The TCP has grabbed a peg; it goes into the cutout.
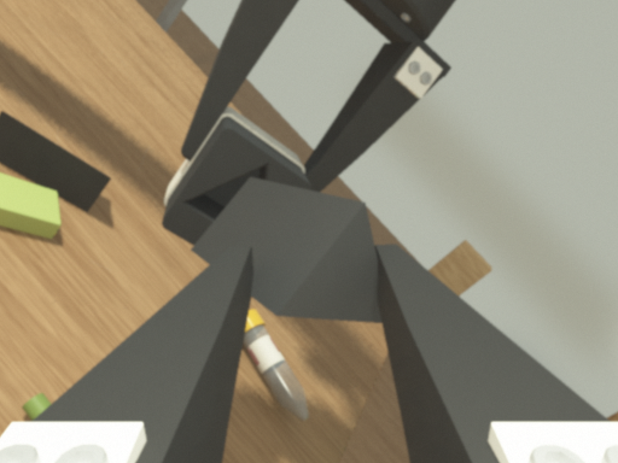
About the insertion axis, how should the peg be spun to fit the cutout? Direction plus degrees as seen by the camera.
CW 20°
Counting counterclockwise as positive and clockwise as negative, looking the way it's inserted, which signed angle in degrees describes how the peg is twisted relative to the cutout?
20°
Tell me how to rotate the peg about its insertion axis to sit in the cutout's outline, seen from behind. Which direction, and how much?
Clockwise, 20 degrees
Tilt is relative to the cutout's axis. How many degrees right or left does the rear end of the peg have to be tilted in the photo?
19° left.
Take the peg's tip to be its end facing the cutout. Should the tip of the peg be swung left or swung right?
It should be swung right.
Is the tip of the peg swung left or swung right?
It's swung left.
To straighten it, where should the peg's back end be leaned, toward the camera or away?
It should be leaned away from the camera.
